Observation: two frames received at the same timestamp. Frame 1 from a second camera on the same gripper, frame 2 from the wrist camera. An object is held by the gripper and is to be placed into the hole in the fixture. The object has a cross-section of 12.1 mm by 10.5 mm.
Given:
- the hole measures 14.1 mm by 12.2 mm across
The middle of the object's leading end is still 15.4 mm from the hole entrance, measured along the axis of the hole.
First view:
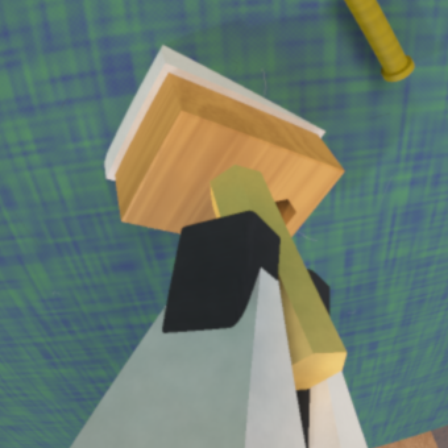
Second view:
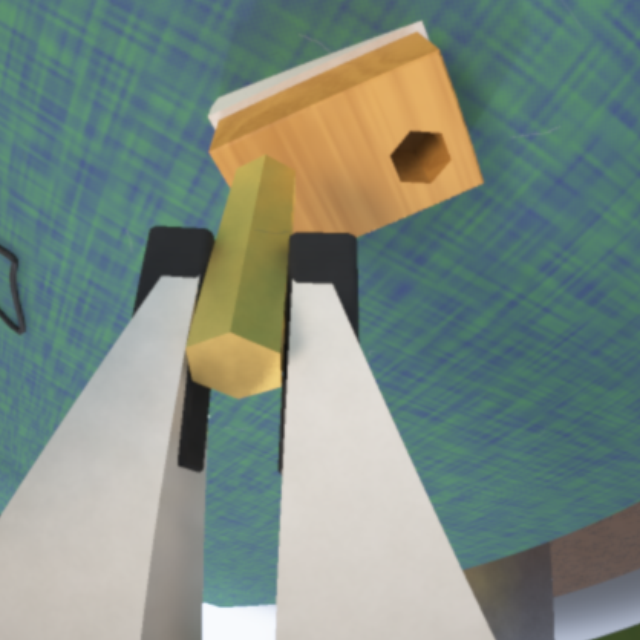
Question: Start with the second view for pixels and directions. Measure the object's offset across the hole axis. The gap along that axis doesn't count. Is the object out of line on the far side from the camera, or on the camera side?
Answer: On the camera side, 11.3 mm.

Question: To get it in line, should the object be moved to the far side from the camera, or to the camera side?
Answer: To the far side from the camera, 11.3 mm.

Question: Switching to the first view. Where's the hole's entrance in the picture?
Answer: (273, 217)

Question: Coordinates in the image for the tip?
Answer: (236, 188)

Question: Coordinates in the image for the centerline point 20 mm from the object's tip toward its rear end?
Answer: (264, 261)

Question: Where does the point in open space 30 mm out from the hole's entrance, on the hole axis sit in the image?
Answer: (318, 302)

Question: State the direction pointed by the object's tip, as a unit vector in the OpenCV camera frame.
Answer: [-0.36, -0.60, 0.71]

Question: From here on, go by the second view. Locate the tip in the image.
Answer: (266, 184)

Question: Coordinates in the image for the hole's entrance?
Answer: (421, 157)

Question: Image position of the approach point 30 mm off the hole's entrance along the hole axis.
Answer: (463, 236)

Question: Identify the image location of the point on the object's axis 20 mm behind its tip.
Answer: (254, 252)

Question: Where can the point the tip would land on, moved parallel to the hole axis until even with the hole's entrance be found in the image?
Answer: (268, 149)

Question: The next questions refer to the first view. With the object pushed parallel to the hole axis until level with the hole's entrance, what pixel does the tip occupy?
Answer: (216, 144)

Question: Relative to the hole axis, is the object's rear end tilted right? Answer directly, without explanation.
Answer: no

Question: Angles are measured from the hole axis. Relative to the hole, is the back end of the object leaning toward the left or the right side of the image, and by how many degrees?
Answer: Toward the left side, 2 degrees
